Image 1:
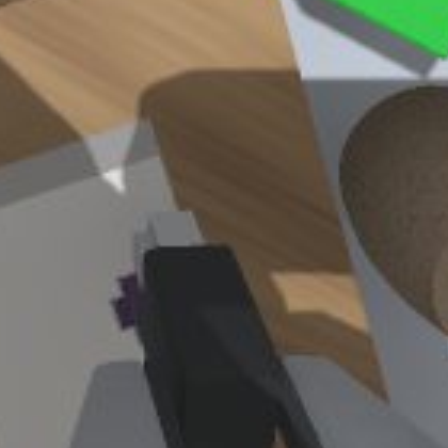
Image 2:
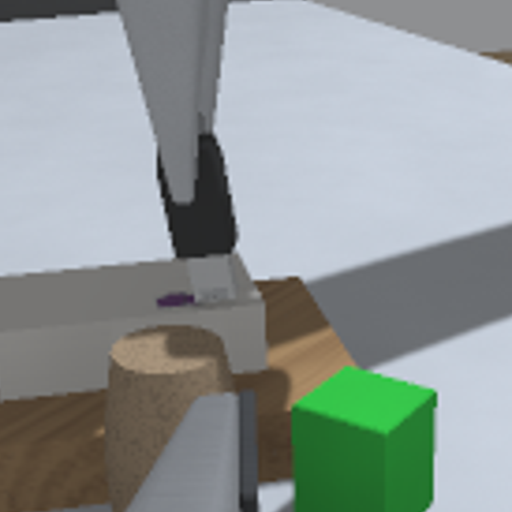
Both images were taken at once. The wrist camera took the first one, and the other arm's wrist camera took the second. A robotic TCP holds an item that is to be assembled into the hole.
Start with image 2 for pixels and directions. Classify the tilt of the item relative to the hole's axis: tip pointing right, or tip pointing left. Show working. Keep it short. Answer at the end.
Tip at [217, 295]
30 mm back along its center line: [197, 198]
If it were straight, that would be at [212, 194]
The difference has a component of 15.2 px left
At about 3.67 px/mm, that's 15.2 / 3.67 = 4.1 mm
Its tail end leans asin(4.1 / 30) = 8° that way, so its tip points right
Answer: Right
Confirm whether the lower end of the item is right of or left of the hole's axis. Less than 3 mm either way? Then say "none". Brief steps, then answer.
Tip at [217, 295], hole at [178, 301]
Gap along the axis ≈ 3.0 mm
Pushed straight in, it lands at [217, 305]
Its miss has a component of 39.0 px right
Scale that way ≈ 3.48 px/mm
Offset = 39.0 / 3.48 = 11.2 mm
Answer: Right
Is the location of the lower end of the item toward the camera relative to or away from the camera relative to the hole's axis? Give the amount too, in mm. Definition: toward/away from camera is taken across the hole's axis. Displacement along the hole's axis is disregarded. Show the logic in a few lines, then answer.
Image 2: tip at [217, 295], hole at [178, 301]
Image 1: tip at [168, 243], hole at [150, 304]
Let g be the gap along the axis, d the offset away from image 2's camera, and s the offset to the right in image 2
s ≈ 11.2 mm
In image 2 it looks 0.9 mm out along the axis: 0.92 g + 0.39 d - 0.01 s = 0.9
In image 1 it looks 4.3 mm across the axis (right is positive): -1.0 d - 0.03 s = 4.3
Solving: g = 3.1 mm, d = -4.6 mm
Answer: Toward, 4.6 mm
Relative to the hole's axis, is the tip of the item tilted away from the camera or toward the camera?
Away
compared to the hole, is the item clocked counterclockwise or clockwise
clockwise
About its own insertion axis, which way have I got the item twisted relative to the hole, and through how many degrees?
Clockwise, through 18 degrees.
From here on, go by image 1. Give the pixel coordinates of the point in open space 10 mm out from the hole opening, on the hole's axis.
[155, 332]
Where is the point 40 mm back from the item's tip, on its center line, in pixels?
[220, 397]
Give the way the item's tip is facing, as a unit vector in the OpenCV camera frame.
[-0.04, -0.51, 0.86]
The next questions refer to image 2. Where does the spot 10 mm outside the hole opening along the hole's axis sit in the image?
[176, 268]
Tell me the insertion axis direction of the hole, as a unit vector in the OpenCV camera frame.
[0.04, 0.92, 0.40]
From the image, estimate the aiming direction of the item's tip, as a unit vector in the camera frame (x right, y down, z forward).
[0.18, 0.88, 0.45]
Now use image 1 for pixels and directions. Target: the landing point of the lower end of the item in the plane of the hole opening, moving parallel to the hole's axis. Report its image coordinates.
[166, 236]
